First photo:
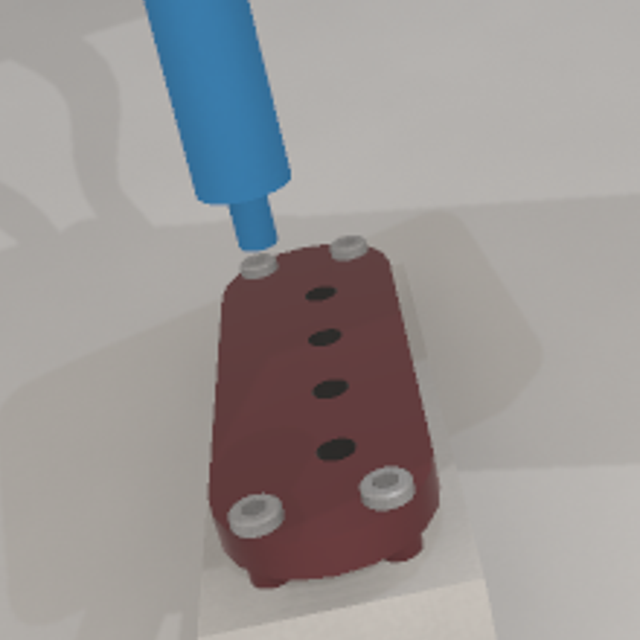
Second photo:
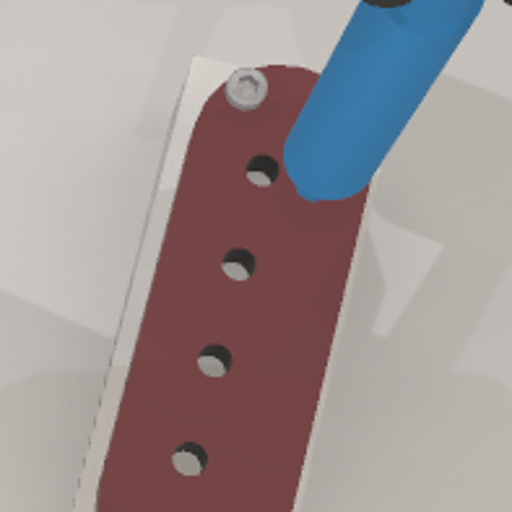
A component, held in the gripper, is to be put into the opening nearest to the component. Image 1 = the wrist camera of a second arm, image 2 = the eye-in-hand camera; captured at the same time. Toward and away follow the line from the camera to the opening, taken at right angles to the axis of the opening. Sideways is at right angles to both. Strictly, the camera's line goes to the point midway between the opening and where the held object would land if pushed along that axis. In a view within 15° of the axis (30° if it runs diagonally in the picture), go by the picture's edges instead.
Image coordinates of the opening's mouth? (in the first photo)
[330, 388]
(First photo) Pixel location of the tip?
[258, 244]
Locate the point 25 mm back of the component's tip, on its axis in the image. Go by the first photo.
[200, 17]
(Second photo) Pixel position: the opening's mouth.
[239, 264]
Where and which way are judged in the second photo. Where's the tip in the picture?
[313, 184]
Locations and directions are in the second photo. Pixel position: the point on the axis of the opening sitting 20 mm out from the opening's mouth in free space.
[275, 196]
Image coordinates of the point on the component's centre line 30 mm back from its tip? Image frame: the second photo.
[397, 42]
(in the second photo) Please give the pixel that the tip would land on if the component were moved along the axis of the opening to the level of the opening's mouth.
[270, 256]
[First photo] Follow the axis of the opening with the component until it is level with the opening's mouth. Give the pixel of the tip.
[300, 404]
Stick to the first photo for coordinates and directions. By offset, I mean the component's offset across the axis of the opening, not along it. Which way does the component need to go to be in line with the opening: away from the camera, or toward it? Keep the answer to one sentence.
It needs to go away from the camera.
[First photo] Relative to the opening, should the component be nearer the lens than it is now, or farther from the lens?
Farther
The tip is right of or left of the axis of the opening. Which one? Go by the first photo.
Left
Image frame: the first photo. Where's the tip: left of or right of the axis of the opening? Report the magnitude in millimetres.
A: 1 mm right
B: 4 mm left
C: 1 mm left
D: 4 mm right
B
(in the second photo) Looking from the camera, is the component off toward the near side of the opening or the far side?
Far side
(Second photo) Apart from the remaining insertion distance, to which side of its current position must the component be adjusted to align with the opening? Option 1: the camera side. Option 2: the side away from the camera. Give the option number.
1
